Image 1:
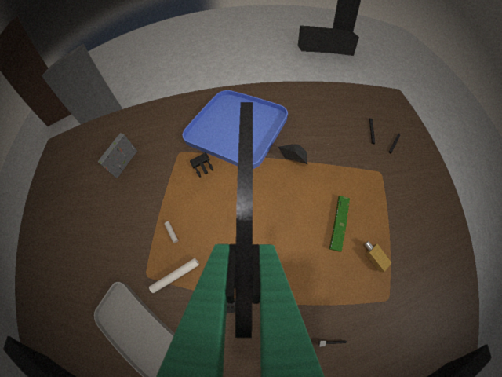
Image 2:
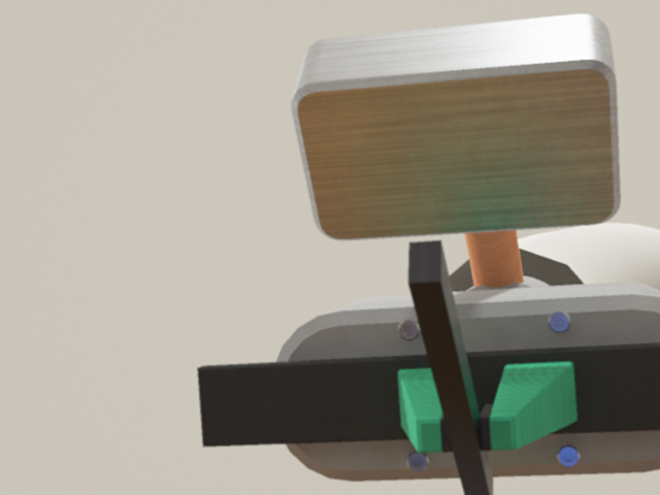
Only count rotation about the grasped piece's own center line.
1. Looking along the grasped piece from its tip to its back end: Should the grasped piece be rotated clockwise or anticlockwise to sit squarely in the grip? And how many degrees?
0°
